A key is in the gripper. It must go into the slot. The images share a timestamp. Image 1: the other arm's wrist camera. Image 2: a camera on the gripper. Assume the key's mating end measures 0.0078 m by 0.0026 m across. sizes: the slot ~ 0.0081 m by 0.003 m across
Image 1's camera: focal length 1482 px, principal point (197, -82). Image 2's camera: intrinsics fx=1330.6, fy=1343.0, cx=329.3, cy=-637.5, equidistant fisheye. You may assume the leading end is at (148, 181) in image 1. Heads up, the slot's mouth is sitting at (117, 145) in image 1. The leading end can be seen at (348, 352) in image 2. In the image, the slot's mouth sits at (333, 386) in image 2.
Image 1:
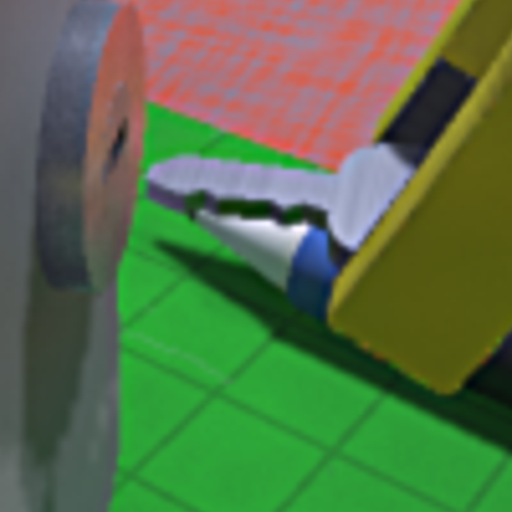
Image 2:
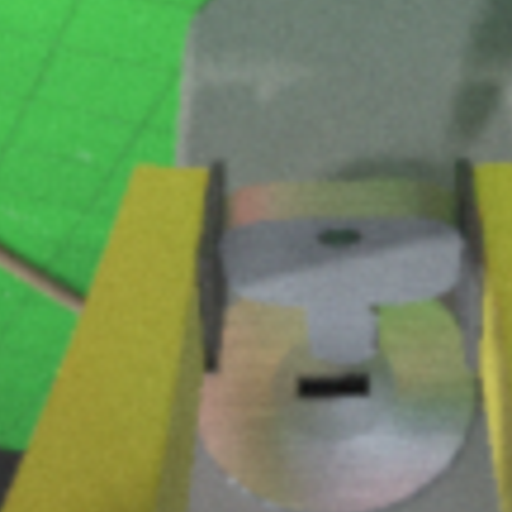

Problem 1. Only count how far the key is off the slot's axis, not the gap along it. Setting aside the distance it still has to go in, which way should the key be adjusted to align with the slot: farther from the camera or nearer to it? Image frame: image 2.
Nearer
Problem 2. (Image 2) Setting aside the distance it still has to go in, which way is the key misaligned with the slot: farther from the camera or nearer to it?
Farther
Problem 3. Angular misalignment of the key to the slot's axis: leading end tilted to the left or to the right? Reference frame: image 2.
Left
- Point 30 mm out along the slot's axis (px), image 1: (395, 170)
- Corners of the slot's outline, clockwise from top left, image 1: (125, 114), (125, 137), (109, 177), (109, 153)
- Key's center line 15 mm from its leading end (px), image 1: (285, 199)
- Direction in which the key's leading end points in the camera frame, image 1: [-0.98, -0.09, 0.20]
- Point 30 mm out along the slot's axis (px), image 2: (306, 295)
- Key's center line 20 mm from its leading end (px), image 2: (344, 289)
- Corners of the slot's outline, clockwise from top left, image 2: (296, 375), (370, 373), (370, 397), (296, 399)
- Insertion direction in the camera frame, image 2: [0.08, 0.87, 0.48]
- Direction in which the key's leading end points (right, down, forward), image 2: [0.03, 0.88, 0.48]
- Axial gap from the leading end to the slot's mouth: 3.8 mm
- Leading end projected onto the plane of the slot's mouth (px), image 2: (351, 363)
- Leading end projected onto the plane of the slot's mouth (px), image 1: (114, 178)
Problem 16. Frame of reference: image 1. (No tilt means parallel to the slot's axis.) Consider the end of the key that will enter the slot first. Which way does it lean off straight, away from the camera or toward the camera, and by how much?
Away from the camera, 2°
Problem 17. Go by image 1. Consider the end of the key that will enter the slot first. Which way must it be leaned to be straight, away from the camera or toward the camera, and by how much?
Toward the camera, 2°
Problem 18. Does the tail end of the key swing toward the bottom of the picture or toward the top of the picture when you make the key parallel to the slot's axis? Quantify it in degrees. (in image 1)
2° up
